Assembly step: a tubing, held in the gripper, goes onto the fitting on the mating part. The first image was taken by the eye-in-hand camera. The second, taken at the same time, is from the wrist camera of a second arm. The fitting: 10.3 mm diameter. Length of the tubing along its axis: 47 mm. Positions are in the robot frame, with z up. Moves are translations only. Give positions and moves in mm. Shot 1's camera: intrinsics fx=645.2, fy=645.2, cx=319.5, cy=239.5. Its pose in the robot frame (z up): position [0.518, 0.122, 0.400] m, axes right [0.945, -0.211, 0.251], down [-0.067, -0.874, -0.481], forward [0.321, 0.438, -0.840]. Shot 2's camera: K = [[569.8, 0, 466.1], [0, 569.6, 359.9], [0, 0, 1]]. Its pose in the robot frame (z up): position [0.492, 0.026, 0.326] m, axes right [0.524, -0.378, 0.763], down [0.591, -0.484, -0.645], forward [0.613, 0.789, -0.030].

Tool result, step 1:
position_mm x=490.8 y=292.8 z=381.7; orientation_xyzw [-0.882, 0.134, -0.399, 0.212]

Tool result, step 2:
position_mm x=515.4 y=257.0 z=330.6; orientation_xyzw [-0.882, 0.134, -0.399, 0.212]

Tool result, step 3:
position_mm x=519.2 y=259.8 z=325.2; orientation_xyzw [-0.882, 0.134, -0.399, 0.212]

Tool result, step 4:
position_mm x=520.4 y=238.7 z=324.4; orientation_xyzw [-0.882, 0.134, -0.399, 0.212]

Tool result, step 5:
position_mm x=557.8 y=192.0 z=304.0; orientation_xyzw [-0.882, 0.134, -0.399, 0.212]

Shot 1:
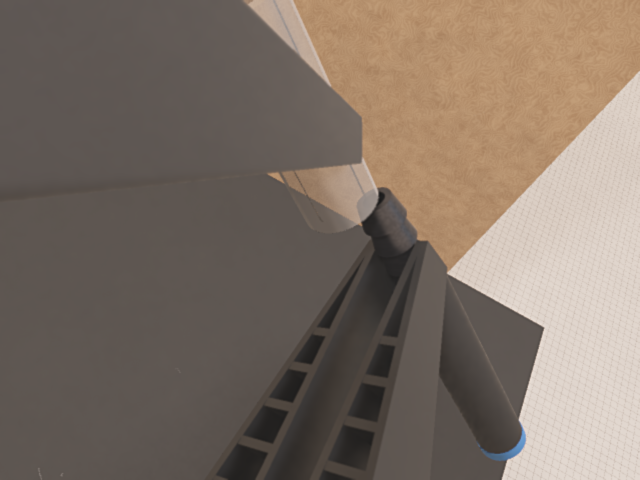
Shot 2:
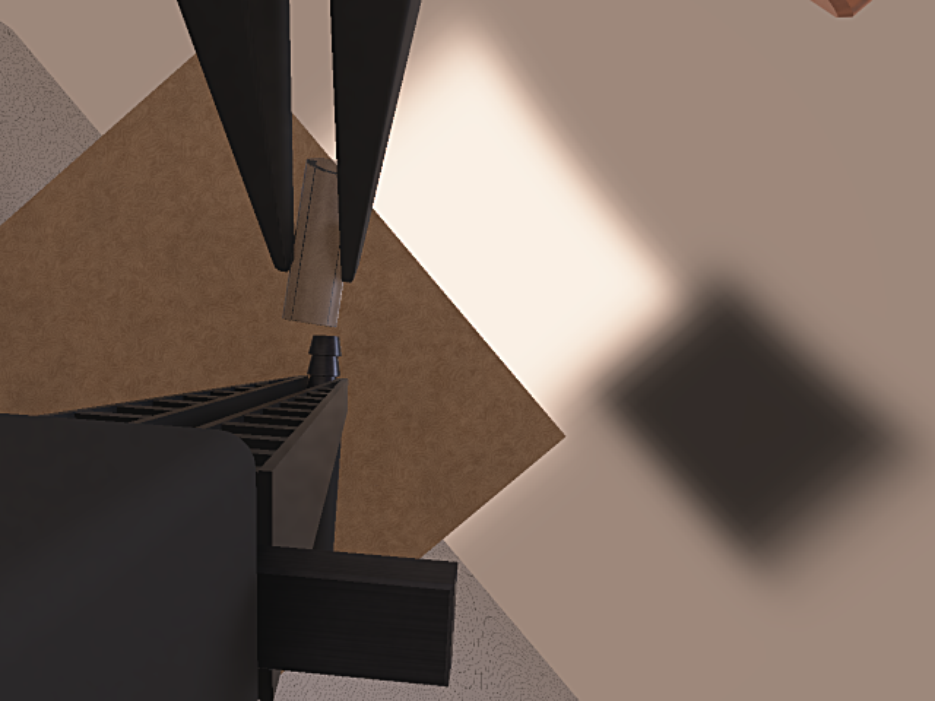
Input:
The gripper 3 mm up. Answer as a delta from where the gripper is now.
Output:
x=0.0 y=0.0 z=3.0
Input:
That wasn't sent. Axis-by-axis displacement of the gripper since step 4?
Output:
x=37.4 y=-46.7 z=-20.4
